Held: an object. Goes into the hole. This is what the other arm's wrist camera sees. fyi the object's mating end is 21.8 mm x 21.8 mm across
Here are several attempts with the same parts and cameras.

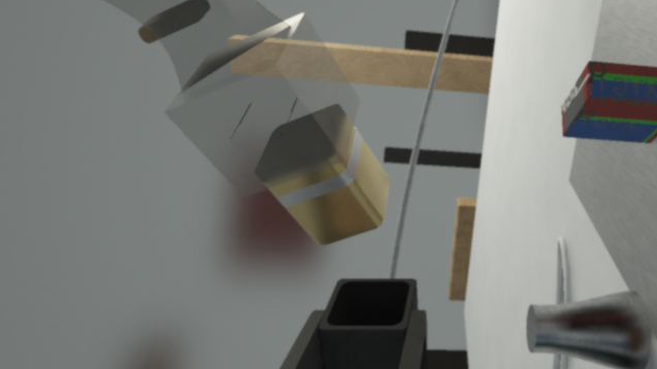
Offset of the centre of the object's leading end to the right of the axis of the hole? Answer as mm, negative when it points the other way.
-2
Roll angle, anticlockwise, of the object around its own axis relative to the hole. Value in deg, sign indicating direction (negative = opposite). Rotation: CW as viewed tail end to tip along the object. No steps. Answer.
-0.8
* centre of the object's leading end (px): (355, 211)
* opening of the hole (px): (370, 302)

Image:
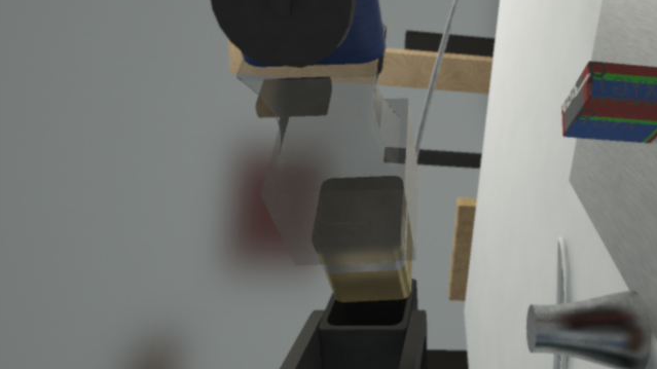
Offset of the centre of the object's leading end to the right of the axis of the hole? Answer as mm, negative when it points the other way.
2
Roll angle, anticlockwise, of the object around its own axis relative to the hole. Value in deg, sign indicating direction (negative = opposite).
3.2
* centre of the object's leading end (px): (375, 268)
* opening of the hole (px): (370, 302)

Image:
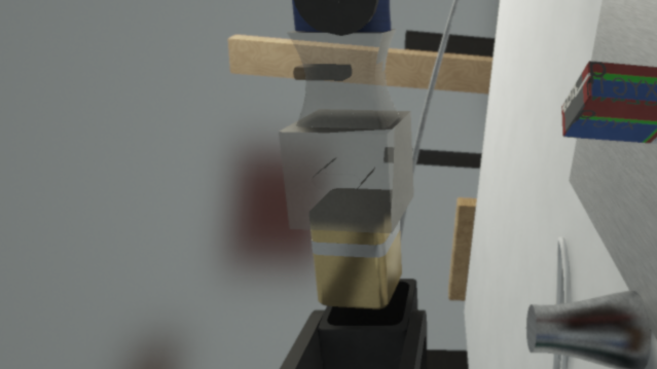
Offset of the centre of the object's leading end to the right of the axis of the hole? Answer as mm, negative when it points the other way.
-2
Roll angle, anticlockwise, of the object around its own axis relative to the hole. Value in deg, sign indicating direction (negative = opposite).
-5.7
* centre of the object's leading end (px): (362, 288)
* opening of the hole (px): (370, 302)

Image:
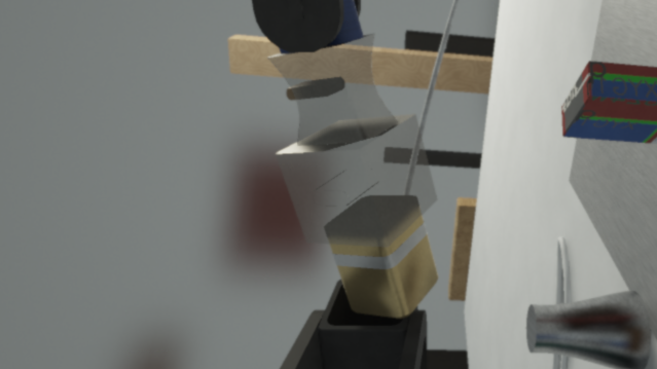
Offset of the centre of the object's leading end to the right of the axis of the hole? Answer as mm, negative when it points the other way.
8
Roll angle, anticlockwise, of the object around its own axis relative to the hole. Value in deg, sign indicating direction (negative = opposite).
-24.8
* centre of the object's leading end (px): (396, 294)
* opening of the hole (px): (370, 302)

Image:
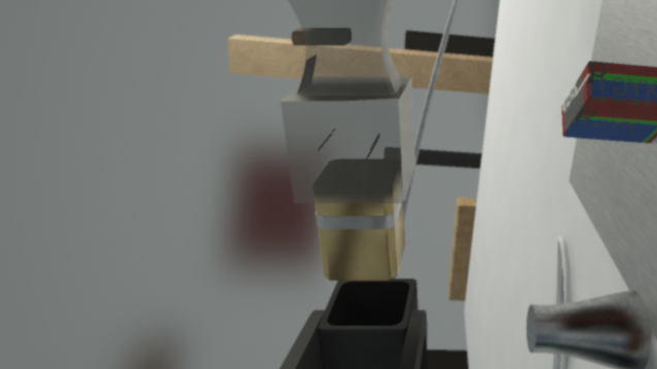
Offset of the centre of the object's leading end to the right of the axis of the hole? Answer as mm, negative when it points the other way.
0
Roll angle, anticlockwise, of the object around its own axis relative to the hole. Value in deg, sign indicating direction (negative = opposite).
0.0
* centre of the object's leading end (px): (366, 261)
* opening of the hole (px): (370, 302)

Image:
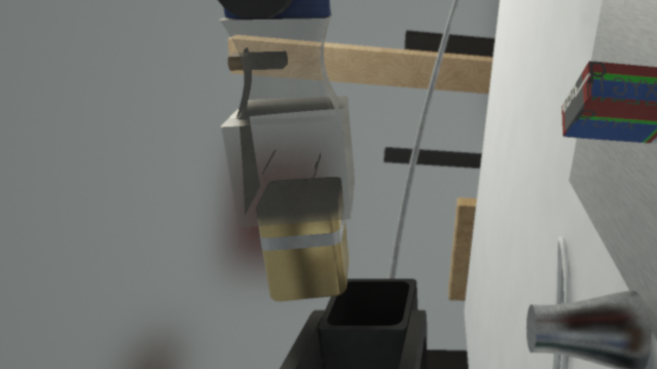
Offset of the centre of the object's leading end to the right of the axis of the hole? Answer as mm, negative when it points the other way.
-17
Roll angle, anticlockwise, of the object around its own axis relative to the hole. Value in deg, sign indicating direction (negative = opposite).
10.1
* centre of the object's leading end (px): (312, 279)
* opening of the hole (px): (370, 302)

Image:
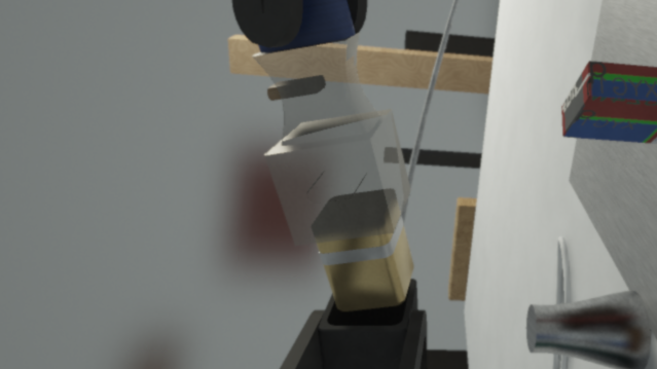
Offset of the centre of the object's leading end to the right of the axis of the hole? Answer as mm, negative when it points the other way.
3
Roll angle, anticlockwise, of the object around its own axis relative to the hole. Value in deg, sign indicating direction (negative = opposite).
-2.7
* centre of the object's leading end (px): (377, 288)
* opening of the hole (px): (370, 302)

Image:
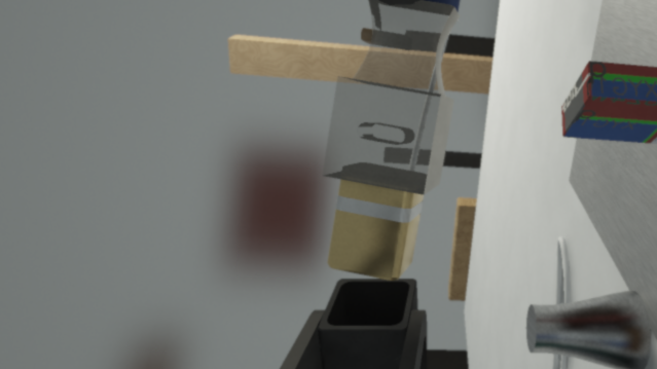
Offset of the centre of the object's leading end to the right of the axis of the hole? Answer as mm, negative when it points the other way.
1
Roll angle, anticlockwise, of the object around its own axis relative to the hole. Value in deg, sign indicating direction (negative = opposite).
-6.4
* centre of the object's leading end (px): (371, 265)
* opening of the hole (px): (370, 302)
